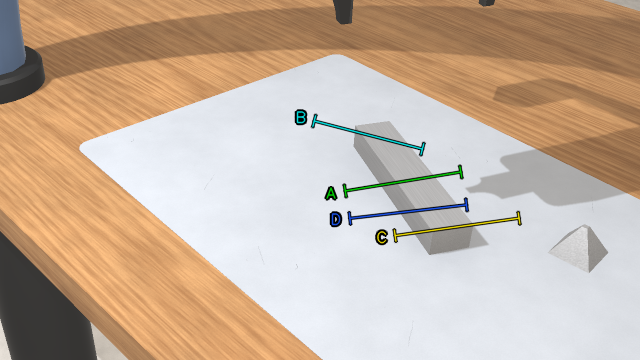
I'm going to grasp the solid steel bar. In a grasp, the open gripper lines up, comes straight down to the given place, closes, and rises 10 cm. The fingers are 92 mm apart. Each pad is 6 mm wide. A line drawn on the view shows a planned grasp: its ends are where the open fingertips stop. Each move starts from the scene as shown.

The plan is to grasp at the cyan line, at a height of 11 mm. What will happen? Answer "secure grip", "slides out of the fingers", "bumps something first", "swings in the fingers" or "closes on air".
slides out of the fingers

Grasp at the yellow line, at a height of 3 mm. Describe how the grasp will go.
It swings in the fingers, since they grip too far from its center of mass.

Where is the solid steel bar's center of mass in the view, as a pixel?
[407, 181]
